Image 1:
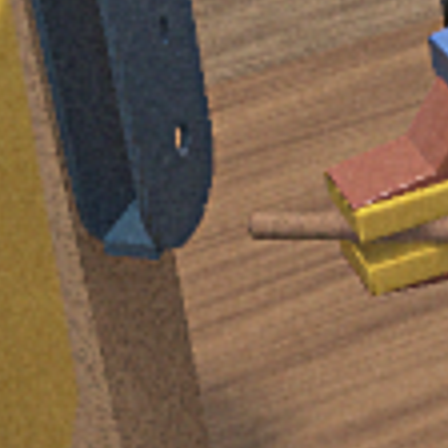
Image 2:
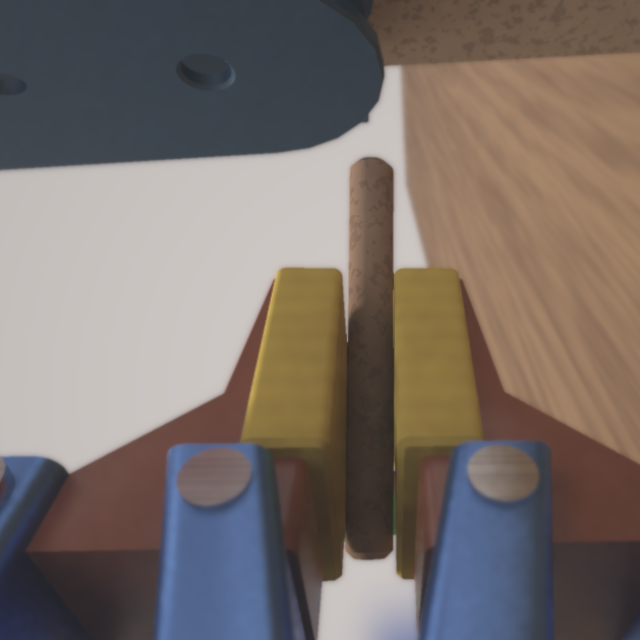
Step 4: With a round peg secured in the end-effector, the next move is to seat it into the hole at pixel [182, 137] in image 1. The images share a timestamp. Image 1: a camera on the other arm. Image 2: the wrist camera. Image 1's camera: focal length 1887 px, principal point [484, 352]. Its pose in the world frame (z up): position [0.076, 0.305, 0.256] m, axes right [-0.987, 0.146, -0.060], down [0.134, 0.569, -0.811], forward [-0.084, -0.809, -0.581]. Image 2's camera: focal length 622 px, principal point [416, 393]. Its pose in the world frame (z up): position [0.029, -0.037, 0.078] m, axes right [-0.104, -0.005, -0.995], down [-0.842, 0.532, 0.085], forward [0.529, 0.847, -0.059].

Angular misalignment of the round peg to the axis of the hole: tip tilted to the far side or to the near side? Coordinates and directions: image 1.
far side
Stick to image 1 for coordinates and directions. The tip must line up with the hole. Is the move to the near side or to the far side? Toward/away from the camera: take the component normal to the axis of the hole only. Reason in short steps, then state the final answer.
Image 1: tip at [252, 226], hole at [182, 137]
Image 2: tip at [371, 164], hole at [206, 73]
Let g be the gap along the axis, d the offset away from image 1's camera, and s the offset downward in image 1
s ≈ 14.7 mm
In image 1 it looks 13.5 mm out along the axis: 0.91 g + 0.41 d - 0.01 s = 13.5
In image 2 it looks 7.2 mm out along the axis: 0.82 g - 0.55 d + 0.18 s = 7.2
Solving: g = 11.2 mm, d = 8.4 mm
Final answer: near side
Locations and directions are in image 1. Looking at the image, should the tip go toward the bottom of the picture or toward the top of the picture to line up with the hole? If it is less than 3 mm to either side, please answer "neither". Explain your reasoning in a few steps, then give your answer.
Tip at [252, 226], hole at [182, 137]
Gap along the axis ≈ 11.2 mm
Pushed straight in, it lands at [195, 220]
Its miss has a component of 81.1 px toward the bottom of the picture
Scale that way ≈ 5.52 px/mm
Offset = 81.1 / 5.52 = 14.7 mm
Final answer: up
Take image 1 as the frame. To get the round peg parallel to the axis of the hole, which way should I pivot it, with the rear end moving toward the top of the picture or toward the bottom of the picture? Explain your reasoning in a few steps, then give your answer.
Tip at [252, 226]
30 mm back along its center line: [406, 228]
If it were straight, that would be at [408, 241]
The difference has a component of 12.7 px toward the top of the picture
At about 5.61 px/mm, that's 12.7 / 5.61 = 2.3 mm
Its rear end leans asin(2.3 / 30) = 4° that way, so its tip points toward the bottom of the picture
Final answer: down
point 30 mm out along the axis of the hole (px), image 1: [340, 151]
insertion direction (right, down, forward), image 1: [-0.96, -0.11, 0.25]
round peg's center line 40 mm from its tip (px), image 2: [369, 543]
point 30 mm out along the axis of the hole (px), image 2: [219, 344]
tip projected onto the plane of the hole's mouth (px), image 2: [363, 69]
